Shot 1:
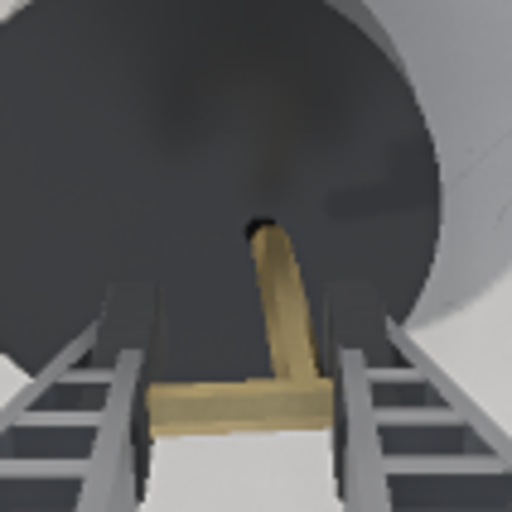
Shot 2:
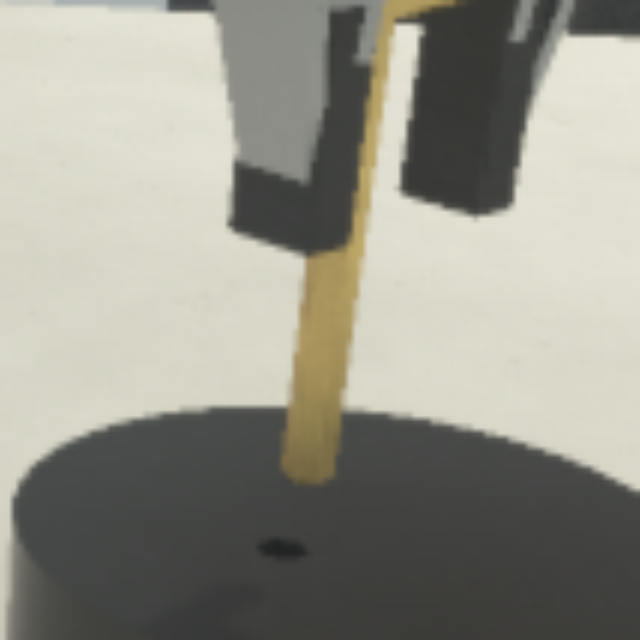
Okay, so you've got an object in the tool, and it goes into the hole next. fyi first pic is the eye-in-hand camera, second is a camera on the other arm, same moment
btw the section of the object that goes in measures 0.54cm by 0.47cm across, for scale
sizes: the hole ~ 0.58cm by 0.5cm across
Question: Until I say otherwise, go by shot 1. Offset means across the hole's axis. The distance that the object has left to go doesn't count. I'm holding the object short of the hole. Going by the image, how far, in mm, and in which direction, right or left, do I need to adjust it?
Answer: 1.3 mm, left
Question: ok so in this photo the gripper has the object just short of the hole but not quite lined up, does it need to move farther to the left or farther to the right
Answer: farther to the left
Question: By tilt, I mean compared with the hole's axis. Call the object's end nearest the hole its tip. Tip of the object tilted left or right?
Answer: Left
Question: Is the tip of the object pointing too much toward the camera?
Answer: No
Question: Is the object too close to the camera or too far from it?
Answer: Too close
